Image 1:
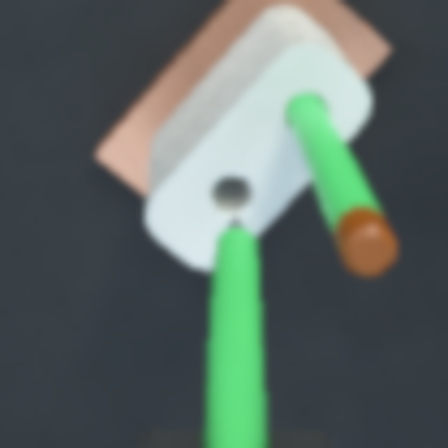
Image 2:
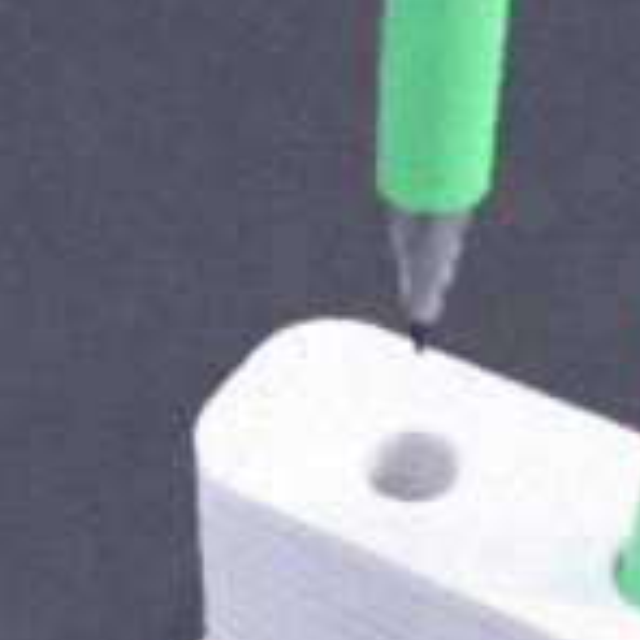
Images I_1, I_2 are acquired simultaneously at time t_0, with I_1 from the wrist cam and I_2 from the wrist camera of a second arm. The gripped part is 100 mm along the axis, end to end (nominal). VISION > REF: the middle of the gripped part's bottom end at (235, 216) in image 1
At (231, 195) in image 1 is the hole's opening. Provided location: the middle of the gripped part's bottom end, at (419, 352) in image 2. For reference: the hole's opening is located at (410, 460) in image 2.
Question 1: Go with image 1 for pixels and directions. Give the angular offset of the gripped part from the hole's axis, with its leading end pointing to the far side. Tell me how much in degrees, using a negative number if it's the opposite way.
+1
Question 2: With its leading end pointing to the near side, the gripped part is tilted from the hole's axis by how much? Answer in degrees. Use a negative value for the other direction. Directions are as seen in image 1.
-1
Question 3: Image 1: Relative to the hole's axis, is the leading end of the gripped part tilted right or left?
Right
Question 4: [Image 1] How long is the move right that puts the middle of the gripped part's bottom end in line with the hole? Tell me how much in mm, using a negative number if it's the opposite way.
-0.1
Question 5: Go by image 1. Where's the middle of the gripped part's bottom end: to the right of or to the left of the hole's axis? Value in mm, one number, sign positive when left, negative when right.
-0.1
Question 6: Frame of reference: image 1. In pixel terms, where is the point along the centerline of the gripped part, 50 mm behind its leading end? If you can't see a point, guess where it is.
(235, 330)
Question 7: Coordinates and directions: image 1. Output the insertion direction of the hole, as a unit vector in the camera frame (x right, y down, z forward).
[-0.07, -0.31, 0.95]
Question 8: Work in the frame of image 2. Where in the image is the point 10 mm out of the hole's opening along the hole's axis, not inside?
(417, 372)
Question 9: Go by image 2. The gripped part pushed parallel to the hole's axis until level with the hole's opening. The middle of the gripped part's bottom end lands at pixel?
(410, 461)
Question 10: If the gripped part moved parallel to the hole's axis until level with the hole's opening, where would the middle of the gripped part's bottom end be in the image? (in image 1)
(232, 195)
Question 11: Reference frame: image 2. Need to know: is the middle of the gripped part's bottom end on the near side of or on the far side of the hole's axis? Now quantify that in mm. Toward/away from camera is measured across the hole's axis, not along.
Near side, 0.2 mm
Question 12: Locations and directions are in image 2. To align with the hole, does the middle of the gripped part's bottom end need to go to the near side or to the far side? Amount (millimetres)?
Far side, 0.2 mm
